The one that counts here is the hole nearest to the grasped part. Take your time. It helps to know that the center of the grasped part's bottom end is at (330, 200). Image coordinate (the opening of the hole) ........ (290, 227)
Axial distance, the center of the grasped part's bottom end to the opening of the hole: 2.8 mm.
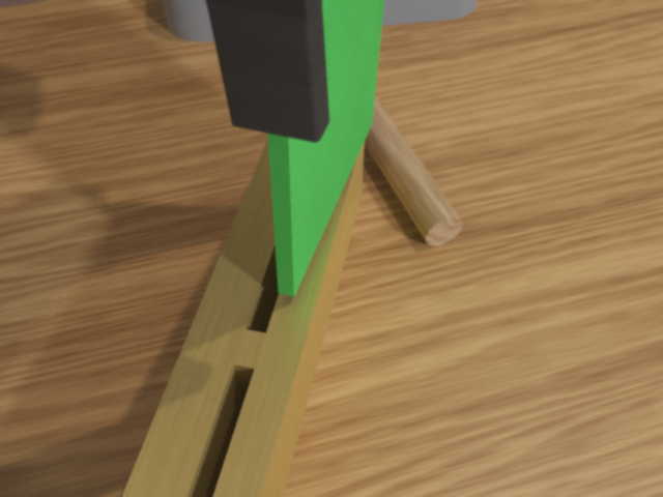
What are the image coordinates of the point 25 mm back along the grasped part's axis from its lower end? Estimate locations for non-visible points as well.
(332, 134)

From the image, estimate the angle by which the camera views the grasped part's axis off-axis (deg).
40.9

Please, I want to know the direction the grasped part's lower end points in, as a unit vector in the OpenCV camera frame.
[-0.03, 0.60, 0.80]

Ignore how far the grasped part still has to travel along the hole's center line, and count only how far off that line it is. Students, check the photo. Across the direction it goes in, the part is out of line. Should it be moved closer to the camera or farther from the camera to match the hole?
Closer

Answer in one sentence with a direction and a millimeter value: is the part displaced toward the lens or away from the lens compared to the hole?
It is displaced 7.0 mm away from the lens.

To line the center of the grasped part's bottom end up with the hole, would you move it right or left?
left

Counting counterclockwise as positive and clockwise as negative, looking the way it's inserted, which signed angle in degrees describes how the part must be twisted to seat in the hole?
6.5°

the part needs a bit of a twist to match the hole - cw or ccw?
ccw

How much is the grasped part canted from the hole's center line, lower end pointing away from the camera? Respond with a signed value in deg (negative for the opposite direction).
1.5

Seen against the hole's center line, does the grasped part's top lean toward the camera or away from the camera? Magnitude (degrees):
1.5° toward

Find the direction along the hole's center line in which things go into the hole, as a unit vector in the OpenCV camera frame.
[0.00, 0.62, 0.79]

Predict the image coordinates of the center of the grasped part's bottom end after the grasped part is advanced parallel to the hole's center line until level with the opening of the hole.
(330, 206)

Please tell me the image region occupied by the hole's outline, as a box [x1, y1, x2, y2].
[245, 142, 327, 333]

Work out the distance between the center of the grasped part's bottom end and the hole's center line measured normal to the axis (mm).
13.1
